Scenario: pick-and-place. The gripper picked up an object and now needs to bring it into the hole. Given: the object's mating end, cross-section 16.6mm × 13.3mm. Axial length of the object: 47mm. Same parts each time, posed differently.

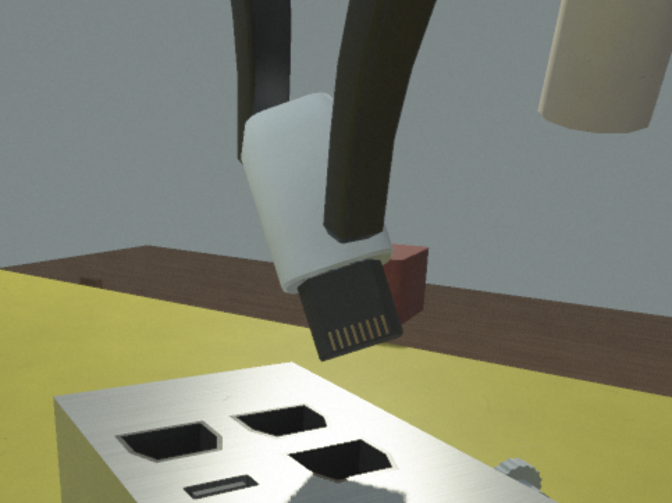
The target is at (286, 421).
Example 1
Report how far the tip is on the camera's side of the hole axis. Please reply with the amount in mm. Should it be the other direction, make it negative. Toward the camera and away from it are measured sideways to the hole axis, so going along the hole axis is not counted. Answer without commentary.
8
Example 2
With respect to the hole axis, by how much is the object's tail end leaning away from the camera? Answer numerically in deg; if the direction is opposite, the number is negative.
21
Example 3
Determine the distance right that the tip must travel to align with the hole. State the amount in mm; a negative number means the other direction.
-14
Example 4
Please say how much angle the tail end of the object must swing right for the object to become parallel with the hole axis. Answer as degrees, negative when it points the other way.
20

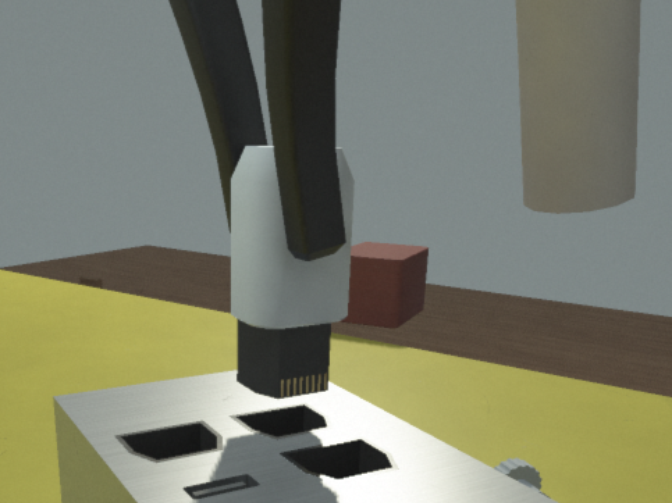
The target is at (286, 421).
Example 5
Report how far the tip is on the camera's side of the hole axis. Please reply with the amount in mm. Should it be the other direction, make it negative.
0
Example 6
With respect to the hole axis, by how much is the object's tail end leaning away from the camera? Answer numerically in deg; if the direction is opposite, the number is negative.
0
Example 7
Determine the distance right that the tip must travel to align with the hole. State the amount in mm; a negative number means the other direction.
0
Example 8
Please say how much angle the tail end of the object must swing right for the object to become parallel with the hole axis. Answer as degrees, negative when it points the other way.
0

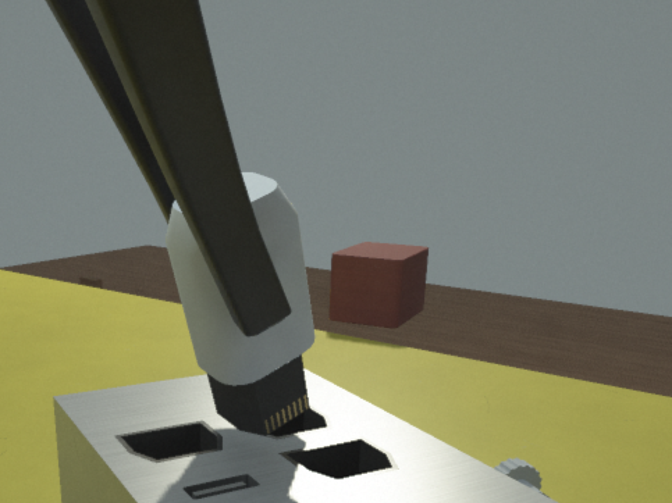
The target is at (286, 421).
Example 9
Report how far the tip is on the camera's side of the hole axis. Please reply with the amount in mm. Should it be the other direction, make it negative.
2
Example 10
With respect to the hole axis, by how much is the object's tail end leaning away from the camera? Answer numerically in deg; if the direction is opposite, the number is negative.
-19
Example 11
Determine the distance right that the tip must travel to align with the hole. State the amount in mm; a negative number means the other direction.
4
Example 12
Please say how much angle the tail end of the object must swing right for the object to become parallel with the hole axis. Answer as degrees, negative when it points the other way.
9

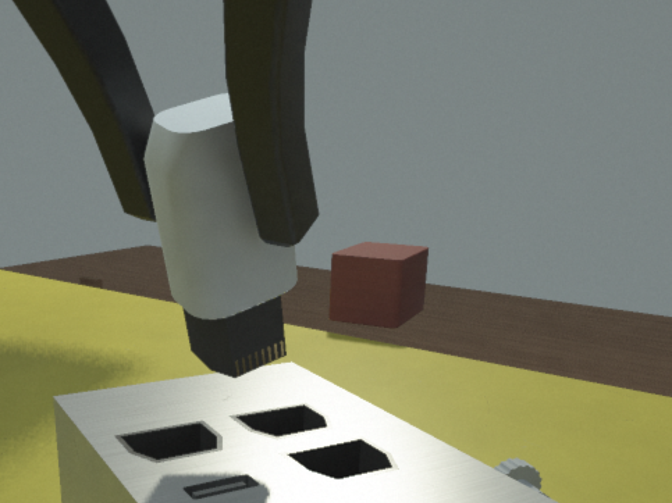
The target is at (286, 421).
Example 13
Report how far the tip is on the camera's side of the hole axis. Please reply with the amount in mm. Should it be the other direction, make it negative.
5
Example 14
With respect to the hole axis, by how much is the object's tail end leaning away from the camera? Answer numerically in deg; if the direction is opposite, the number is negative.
-20
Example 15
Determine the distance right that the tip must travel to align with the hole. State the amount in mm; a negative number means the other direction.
9
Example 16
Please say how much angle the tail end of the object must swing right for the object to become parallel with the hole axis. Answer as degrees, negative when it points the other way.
6

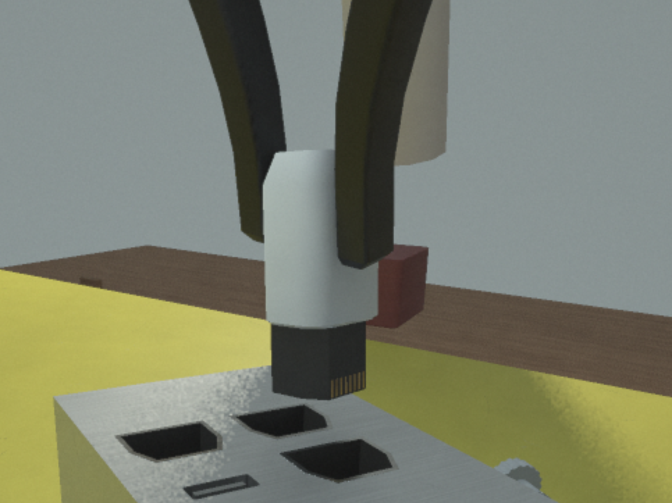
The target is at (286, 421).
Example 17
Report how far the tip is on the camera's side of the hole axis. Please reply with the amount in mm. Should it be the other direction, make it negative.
-1
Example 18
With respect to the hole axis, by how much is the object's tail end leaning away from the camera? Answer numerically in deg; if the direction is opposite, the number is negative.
5
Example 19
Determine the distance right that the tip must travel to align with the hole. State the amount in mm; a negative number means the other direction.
-7
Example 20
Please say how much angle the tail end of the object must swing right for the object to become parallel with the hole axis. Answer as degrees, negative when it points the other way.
3

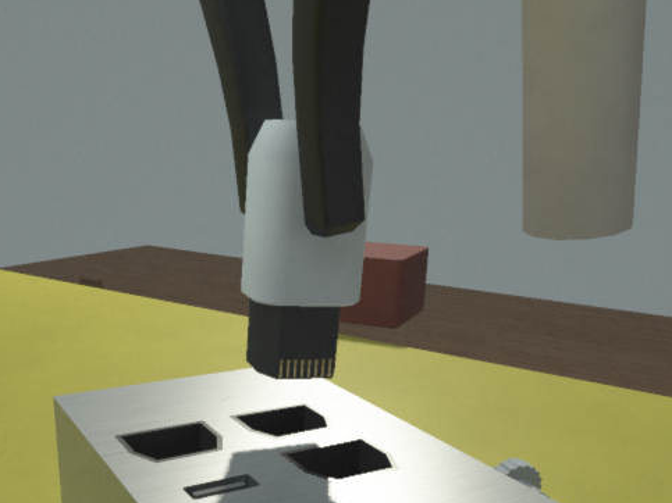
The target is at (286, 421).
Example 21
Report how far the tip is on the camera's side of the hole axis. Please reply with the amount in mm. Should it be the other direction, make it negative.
2
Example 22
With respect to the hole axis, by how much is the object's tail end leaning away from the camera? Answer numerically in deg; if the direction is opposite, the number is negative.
2
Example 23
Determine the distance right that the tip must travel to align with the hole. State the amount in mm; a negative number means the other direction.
-1
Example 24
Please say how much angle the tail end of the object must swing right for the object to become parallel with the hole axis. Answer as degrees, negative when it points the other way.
-3

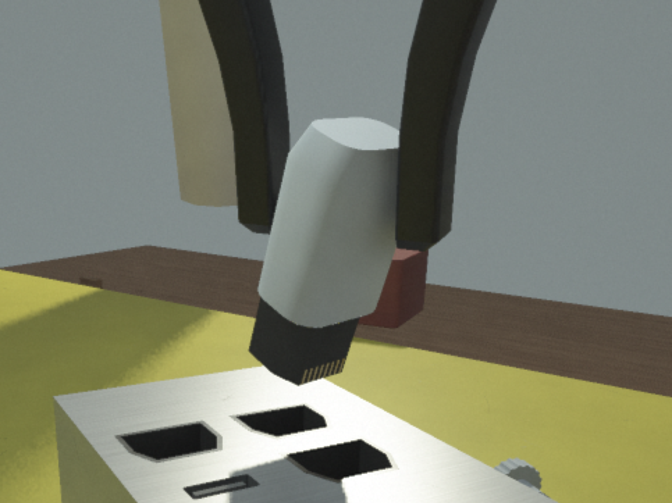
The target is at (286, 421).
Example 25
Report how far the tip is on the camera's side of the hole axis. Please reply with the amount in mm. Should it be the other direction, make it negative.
2
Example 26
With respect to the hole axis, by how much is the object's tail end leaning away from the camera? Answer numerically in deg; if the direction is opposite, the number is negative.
-18
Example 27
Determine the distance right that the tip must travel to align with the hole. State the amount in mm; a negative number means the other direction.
-2
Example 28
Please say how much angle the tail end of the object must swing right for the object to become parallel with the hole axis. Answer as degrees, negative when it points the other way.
-11

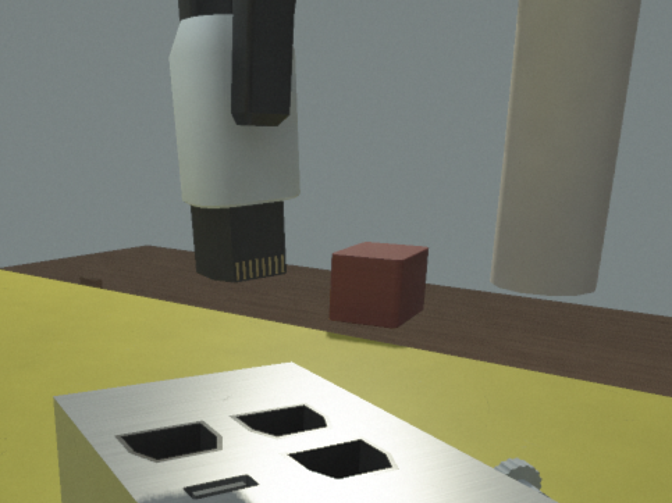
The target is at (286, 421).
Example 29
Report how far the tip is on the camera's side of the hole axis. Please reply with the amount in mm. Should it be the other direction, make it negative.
-6
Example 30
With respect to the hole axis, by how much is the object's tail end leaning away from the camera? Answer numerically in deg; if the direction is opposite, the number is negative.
-3
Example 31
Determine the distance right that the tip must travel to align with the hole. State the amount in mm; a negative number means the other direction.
9
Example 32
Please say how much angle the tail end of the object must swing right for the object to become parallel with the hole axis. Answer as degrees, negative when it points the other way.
4
